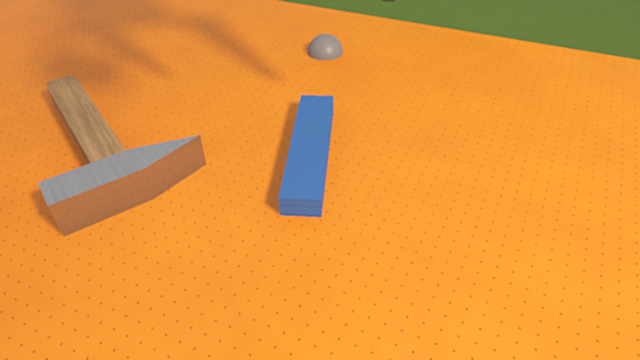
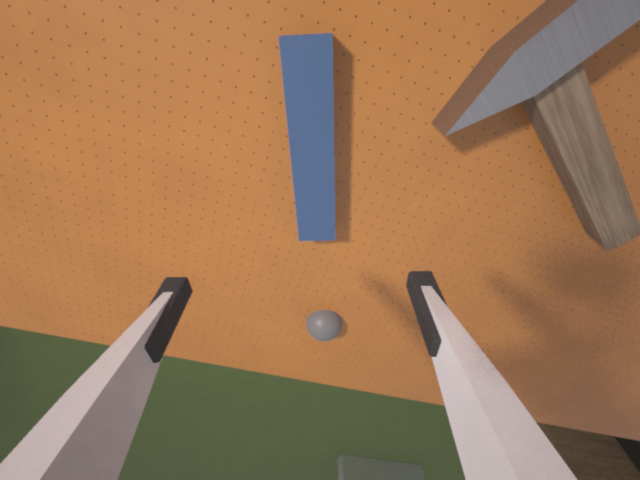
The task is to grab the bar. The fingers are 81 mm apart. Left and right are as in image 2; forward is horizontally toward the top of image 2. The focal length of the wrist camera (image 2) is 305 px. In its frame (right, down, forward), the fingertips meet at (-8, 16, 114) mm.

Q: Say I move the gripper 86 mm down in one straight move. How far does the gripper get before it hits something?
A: All the way
